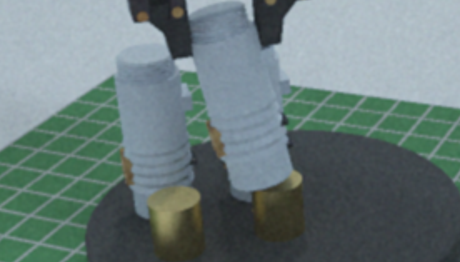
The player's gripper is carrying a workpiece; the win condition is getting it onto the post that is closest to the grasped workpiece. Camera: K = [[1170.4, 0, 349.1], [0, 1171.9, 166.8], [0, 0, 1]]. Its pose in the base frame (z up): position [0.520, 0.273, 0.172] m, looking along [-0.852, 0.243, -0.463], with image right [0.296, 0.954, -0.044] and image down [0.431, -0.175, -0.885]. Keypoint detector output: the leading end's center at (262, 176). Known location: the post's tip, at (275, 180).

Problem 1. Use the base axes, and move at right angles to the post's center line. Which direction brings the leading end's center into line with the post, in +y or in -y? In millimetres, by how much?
+y, 6.3 mm
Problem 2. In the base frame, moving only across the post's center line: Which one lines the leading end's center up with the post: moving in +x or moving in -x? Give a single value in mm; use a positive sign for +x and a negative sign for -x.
-0.1
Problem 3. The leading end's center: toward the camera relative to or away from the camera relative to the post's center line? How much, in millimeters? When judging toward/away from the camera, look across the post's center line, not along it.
toward, 1.4 mm
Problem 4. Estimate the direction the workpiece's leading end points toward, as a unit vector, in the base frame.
[0.13, 0.15, -0.98]
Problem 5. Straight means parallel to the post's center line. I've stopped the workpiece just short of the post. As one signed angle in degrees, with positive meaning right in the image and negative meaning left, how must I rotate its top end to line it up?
10°
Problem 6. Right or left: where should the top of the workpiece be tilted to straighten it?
right
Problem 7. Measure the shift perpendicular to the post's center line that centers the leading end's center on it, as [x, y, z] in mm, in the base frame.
[-0.1, 6.3, 0.0]
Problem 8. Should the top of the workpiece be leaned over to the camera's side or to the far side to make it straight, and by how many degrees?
To the camera's side, 5 degrees.
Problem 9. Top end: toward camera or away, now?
away
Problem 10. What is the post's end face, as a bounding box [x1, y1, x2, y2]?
[250, 168, 301, 192]
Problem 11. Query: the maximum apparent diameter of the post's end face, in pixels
52 px
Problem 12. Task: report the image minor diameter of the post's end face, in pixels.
24 px
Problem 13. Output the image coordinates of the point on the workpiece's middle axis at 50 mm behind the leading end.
(234, 78)
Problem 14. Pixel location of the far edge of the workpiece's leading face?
(262, 165)
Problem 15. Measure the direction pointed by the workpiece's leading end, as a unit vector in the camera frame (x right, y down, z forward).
[0.23, 0.89, 0.38]
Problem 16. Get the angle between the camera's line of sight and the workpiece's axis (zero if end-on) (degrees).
68°
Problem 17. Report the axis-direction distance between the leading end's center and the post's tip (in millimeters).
3.0 mm
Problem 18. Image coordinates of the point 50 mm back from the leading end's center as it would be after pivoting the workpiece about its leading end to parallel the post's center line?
(253, 79)
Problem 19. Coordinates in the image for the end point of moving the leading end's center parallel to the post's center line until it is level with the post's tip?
(263, 182)
